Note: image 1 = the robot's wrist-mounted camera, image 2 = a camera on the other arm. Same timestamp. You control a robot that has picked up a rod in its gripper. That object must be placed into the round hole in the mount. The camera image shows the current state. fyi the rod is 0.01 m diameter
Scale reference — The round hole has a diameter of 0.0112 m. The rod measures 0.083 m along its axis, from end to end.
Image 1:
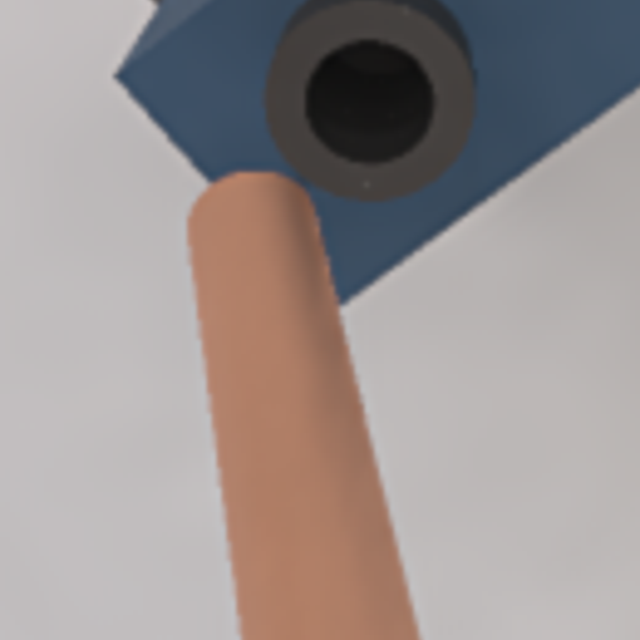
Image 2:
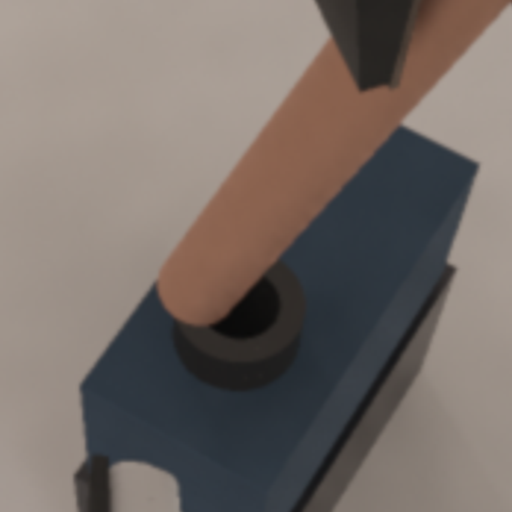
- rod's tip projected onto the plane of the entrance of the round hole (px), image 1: (271, 153)
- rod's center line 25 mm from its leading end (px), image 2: (264, 204)
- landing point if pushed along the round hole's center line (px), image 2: (192, 349)
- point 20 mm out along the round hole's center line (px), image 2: (248, 221)
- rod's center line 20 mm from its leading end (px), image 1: (284, 396)
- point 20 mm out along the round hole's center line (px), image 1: (358, 186)
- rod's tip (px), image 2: (196, 287)
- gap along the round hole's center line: 16 mm
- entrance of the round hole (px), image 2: (239, 303)
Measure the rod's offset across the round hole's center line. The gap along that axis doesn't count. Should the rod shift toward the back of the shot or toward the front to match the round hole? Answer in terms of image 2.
Toward the back
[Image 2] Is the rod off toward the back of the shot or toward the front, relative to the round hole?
Toward the front
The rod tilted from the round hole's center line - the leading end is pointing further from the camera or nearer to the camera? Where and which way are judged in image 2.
further
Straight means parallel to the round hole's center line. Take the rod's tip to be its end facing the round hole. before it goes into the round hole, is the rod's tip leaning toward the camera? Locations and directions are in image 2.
no
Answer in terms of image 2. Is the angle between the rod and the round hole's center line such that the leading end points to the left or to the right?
left
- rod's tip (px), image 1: (251, 225)
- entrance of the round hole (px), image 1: (369, 102)
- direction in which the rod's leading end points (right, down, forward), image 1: [-0.20, -0.51, 0.84]
